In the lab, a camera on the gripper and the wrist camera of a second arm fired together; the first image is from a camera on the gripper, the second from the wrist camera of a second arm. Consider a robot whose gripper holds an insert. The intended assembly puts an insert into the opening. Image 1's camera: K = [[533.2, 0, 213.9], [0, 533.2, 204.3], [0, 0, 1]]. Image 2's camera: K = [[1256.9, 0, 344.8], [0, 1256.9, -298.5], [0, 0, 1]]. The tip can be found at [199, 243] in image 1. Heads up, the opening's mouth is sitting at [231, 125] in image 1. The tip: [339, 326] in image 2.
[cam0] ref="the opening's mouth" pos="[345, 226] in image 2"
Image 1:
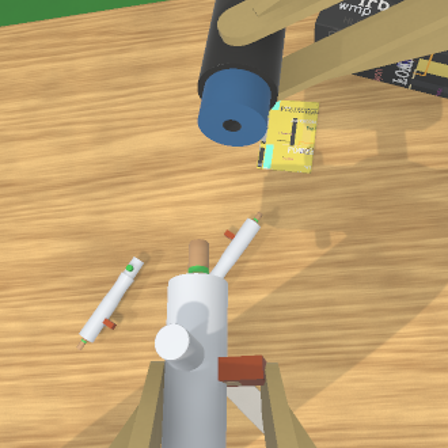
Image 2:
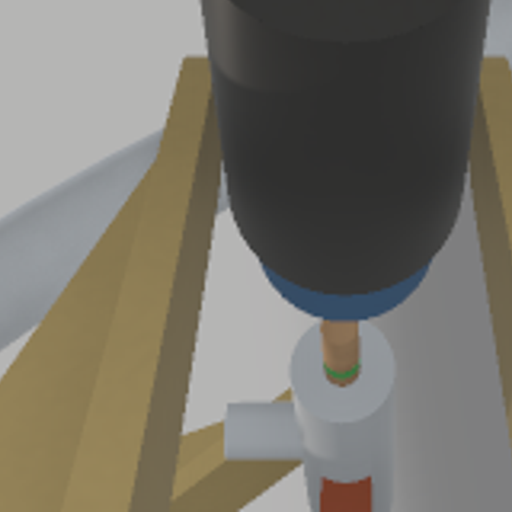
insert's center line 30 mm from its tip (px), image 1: [194, 422]
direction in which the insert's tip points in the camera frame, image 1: [0.01, -0.87, 0.49]
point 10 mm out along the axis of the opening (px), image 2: [345, 278]
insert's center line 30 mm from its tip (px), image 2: [349, 469]
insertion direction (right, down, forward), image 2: [0.00, -0.72, -0.69]
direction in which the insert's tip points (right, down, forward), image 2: [-0.03, -0.81, -0.59]
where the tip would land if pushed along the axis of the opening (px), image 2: [338, 196]
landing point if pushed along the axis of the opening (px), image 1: [220, 124]
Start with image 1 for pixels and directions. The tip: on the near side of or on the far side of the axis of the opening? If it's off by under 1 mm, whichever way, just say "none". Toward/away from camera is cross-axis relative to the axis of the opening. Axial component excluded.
none
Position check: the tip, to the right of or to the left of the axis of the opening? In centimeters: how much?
left, 0.24 cm
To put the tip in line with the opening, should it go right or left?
right
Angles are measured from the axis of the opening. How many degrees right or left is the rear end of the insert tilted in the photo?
8° right.
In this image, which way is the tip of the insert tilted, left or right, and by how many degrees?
Left, 8 degrees
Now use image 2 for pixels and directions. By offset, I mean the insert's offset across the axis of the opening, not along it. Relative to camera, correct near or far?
Near
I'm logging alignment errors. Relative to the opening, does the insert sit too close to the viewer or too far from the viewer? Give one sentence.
It sits too far from the viewer.
